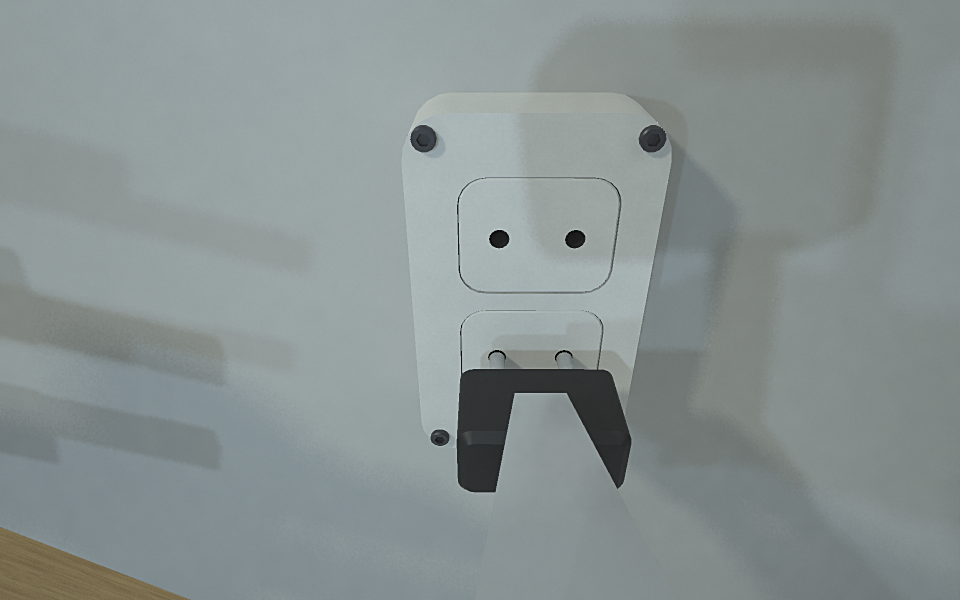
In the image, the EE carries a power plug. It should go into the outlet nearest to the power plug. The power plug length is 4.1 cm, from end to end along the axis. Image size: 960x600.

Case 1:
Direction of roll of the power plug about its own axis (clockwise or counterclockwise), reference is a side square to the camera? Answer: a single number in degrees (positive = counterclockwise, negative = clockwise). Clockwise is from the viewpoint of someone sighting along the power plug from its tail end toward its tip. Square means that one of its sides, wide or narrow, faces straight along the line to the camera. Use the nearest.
-8

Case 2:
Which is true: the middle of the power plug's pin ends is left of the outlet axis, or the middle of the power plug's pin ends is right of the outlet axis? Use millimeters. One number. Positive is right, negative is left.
0.0

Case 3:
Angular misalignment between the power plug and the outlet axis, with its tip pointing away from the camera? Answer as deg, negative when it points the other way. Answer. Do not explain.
0

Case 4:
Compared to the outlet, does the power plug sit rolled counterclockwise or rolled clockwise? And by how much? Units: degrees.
0°
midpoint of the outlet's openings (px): (530, 357)
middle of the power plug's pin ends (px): (530, 357)
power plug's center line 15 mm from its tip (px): (534, 392)
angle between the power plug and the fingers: 3°
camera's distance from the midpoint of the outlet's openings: 16.2 cm
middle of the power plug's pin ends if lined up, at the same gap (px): (530, 357)
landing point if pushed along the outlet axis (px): (530, 357)
